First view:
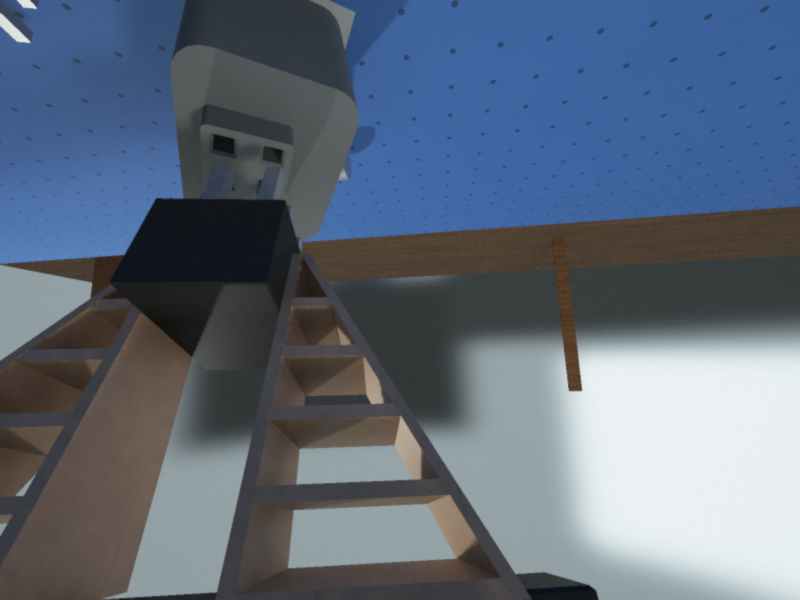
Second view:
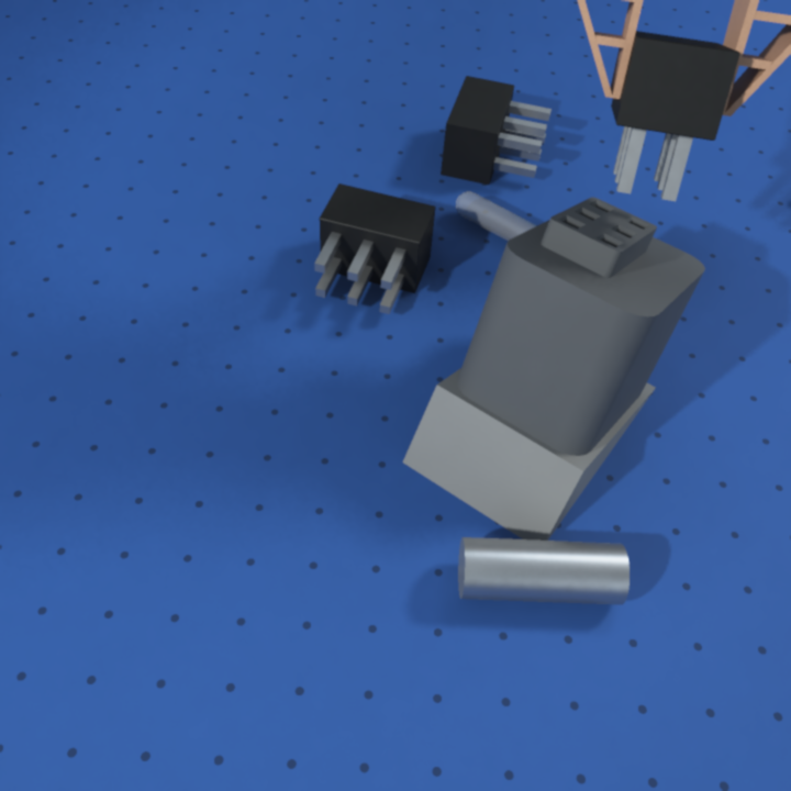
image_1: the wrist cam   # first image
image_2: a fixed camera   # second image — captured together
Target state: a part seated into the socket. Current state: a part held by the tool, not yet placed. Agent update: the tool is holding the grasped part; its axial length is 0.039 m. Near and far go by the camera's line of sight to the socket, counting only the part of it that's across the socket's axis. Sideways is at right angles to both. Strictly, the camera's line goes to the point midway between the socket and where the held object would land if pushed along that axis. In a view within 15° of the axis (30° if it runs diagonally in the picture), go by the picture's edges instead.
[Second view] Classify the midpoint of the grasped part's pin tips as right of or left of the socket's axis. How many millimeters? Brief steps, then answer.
Leading end at (642, 185), socket at (605, 222)
Gap along the axis ≈ 12.8 mm
Pushed straight in, it lands at (624, 226)
Its miss has a component of 18.9 px right
Scale that way ≈ 3.49 px/mm
Offset = 18.9 / 3.49 = 5.4 mm
Answer: right, 5.4 mm
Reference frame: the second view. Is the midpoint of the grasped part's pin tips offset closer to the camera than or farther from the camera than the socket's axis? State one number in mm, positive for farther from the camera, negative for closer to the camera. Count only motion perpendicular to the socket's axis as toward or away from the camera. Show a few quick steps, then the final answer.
The second view: leading end at (642, 185), socket at (605, 222)
The first view: leading end at (264, 210), socket at (245, 185)
Let g be the gap along the axis, d the offset away from the second view's camera, and s the offset to the right in the second view
s ≈ 5.4 mm
In the second view it looks 13.0 mm out along the axis: 0.95 g + 0.31 d = 13.0
In the first view it looks 5.9 mm out along the axis: 0.69 g - 0.71 d - 0.14 s = 5.9
Solving: g = 12.7 mm, d = 3.0 mm
Answer: 3.0
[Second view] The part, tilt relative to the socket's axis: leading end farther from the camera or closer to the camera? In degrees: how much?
closer, 4°
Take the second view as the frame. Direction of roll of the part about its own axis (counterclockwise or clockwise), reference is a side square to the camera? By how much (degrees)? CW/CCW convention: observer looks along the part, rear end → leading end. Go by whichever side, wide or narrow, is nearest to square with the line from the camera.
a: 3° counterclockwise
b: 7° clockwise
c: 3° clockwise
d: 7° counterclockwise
d
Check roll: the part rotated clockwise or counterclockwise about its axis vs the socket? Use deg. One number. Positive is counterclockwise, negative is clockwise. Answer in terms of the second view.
21
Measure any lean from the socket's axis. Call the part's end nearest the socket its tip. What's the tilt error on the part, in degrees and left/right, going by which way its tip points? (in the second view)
10° right
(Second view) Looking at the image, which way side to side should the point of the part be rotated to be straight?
Left
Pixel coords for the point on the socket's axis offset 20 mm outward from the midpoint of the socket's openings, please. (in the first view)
(244, 238)
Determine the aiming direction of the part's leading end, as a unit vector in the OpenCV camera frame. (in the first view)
[-0.04, -0.82, 0.57]
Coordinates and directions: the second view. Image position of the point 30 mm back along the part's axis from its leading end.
(671, 74)
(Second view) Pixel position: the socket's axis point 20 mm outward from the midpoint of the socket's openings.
(633, 157)
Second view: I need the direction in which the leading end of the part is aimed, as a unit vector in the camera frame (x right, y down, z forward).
[-0.13, 0.88, 0.45]
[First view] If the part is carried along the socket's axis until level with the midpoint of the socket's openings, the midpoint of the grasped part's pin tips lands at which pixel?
(264, 177)
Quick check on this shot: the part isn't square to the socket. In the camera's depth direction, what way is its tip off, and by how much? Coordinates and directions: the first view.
Away from the camera, 3°
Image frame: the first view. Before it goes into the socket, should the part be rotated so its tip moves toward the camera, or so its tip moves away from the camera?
It should be rotated so its tip moves toward the camera.
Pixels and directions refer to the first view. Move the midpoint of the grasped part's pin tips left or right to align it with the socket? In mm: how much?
left, 4.9 mm
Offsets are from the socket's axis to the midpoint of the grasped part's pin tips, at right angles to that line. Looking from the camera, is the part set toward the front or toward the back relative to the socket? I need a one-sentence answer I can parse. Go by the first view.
It is set toward the front.
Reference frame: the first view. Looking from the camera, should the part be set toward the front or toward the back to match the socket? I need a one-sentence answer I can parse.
It should be set toward the back.
